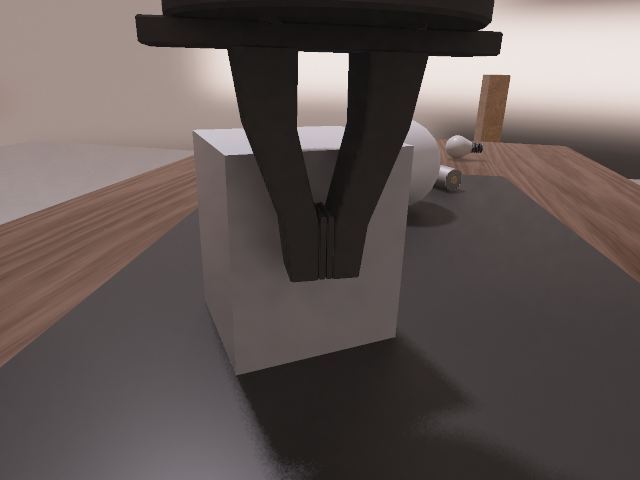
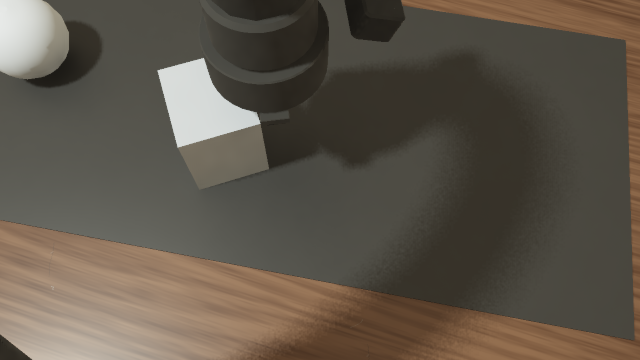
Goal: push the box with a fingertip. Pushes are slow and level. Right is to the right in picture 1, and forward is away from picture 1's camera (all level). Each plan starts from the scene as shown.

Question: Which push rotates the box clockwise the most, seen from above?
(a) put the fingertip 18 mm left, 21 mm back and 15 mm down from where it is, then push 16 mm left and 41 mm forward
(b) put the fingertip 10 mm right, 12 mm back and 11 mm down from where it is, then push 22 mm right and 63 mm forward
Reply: (a)

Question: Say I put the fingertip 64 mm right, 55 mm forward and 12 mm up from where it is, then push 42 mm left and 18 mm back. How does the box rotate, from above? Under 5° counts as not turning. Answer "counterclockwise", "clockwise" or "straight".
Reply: clockwise

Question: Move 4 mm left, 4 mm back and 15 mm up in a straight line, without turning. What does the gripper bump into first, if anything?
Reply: Nothing

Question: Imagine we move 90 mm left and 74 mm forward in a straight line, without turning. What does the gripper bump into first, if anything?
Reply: The box
